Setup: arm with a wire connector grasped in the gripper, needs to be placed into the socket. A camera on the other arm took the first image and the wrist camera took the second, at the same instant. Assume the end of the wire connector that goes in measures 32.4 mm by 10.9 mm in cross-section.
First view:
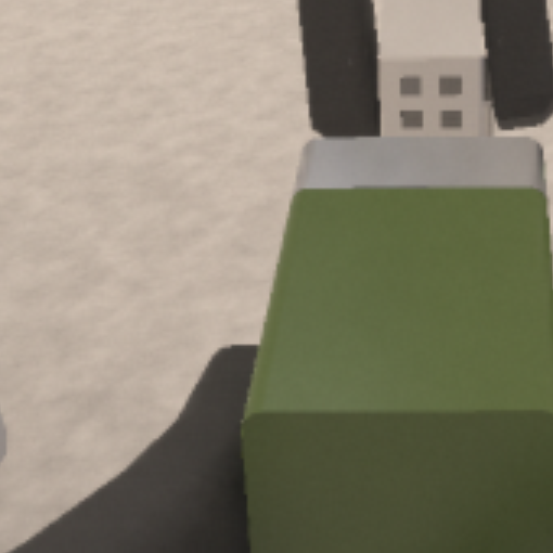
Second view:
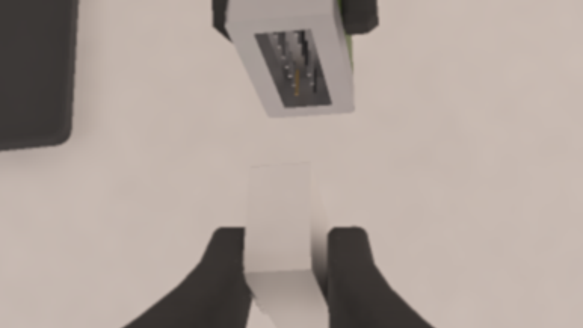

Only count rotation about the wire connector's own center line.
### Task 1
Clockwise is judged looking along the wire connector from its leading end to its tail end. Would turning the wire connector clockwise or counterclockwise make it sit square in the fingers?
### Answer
counterclockwise
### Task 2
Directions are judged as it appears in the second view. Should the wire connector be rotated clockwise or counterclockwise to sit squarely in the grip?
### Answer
clockwise
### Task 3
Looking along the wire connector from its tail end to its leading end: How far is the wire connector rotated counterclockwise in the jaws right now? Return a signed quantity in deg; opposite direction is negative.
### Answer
+8
